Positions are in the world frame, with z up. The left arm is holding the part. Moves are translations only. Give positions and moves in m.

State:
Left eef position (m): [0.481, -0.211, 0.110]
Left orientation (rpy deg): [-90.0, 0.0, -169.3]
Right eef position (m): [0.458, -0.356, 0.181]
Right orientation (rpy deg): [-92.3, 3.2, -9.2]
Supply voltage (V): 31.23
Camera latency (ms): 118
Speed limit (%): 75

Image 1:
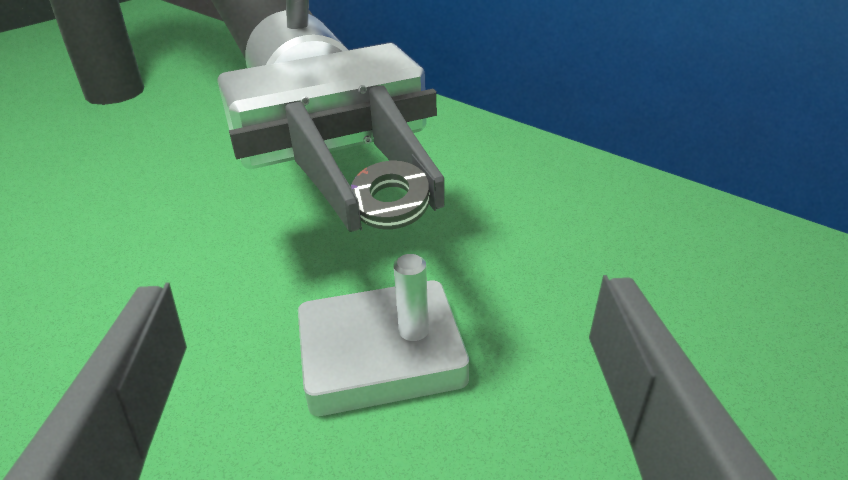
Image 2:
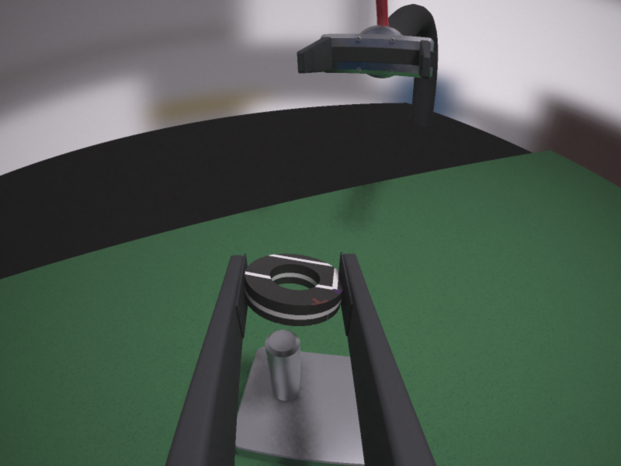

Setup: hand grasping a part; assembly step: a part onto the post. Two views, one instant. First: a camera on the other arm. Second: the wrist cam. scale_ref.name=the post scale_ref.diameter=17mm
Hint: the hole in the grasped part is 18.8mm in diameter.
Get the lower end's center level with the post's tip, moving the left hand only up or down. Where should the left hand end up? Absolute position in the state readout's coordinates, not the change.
[0.481, -0.211, 0.074]
